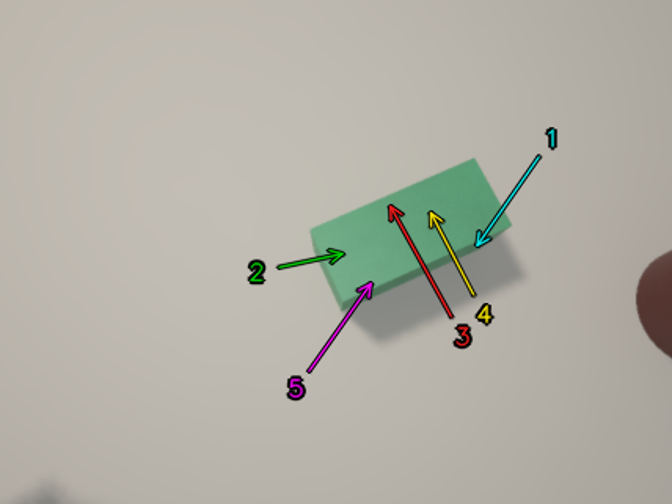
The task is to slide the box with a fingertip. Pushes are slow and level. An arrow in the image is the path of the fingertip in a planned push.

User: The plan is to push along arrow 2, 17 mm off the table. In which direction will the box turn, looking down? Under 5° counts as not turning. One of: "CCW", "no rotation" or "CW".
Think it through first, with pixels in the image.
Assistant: The push goes from (278, 267) to (342, 253).
In the image, it goes mostly right.
The center of mass is at (403, 239).
The push's line passes through the center of mass.
Pushing right, through the center of mass, slides it with almost no turn.
Answer: no rotation
